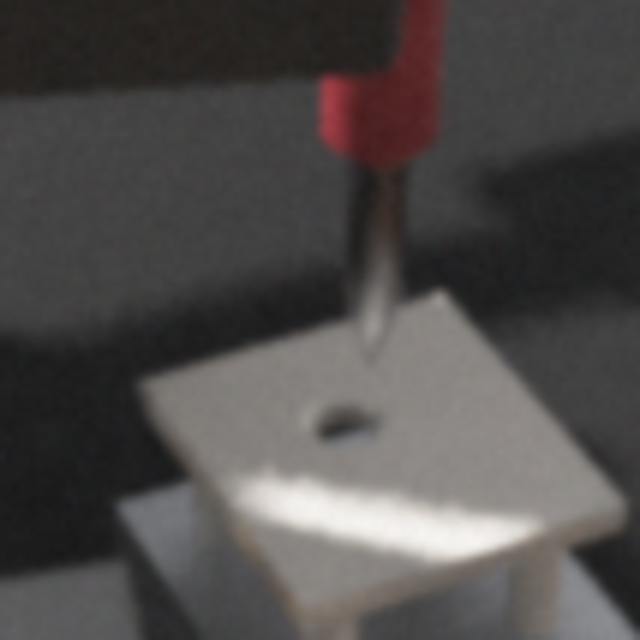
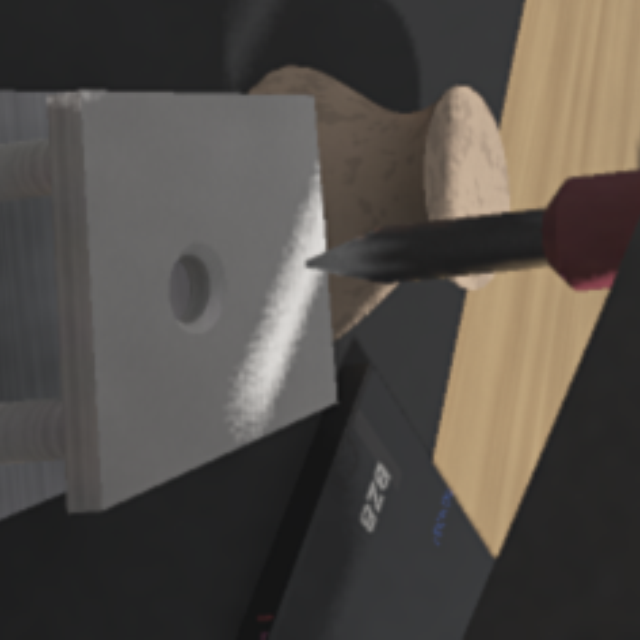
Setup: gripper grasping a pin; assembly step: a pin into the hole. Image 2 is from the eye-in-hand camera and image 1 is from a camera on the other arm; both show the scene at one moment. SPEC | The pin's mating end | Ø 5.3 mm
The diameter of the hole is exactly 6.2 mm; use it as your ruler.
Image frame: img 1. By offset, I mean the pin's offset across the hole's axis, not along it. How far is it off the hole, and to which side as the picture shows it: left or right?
2.2 mm to the right
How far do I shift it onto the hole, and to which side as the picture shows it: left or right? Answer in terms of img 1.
2.2 mm to the left
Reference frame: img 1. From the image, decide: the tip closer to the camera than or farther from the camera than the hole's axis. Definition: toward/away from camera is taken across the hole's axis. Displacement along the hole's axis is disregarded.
Closer
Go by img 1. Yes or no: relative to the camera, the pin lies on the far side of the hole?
No
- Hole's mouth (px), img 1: (345, 418)
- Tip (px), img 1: (371, 363)
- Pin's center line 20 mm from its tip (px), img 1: (377, 184)
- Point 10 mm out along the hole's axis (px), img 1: (347, 335)
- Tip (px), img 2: (307, 264)
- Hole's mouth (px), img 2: (198, 287)
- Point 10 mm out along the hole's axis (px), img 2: (300, 276)
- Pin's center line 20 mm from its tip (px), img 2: (512, 240)
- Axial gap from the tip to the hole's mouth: 8.8 mm
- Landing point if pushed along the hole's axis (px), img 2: (220, 273)
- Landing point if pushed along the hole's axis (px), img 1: (368, 436)
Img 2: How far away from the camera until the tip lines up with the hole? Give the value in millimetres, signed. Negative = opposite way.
-3.2
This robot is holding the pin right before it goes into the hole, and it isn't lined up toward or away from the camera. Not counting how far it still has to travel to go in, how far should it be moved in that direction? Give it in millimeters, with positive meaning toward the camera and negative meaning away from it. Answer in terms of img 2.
+3.2 mm
